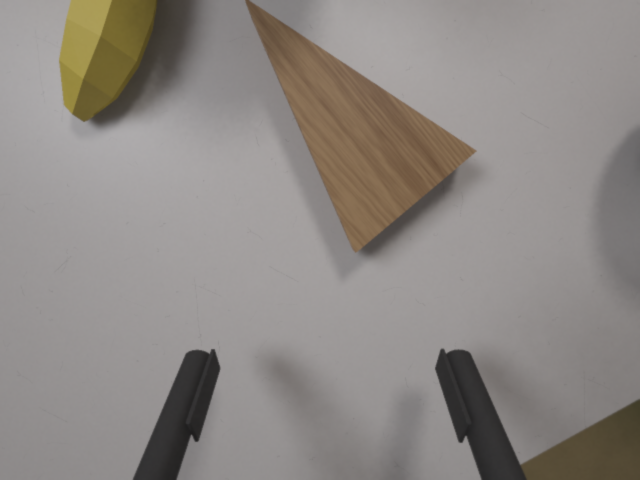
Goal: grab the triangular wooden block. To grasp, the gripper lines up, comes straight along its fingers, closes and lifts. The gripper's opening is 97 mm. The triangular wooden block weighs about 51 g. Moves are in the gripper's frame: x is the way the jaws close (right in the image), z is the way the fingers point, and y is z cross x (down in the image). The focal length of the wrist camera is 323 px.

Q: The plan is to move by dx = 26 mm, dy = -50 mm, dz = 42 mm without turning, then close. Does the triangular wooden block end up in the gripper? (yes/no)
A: no
